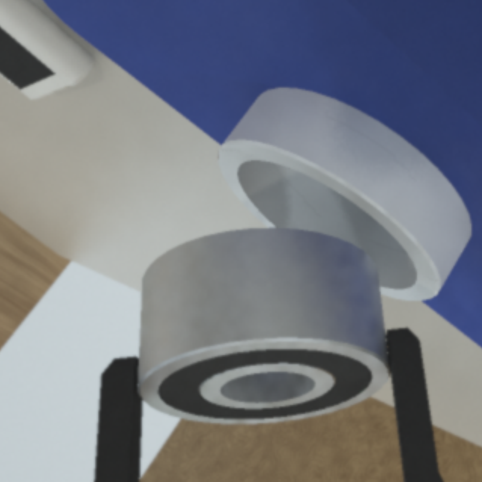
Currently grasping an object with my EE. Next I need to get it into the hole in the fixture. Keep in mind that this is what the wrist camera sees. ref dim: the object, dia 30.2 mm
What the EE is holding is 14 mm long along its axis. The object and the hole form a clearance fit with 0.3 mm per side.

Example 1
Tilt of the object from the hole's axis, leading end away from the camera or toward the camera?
Away
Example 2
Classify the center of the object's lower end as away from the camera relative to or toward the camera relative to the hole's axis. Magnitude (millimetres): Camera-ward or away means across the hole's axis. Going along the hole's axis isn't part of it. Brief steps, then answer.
Leading end at (264, 286), hole at (326, 229)
Gap along the axis ≈ 14.0 mm
Pushed straight in, it lands at (320, 203)
Its miss has a component of 18.4 px toward the camera
Scale that way ≈ 2.26 px/mm
Offset = 18.4 / 2.26 = 8.1 mm
Answer: Toward, 8.1 mm
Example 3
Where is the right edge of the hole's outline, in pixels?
(411, 286)
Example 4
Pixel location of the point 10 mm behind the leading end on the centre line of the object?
(267, 358)
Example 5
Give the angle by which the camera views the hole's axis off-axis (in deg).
72°
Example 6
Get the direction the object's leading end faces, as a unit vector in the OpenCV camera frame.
[-0.13, -0.88, 0.46]
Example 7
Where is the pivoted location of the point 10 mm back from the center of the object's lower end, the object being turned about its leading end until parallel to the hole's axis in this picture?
(220, 351)
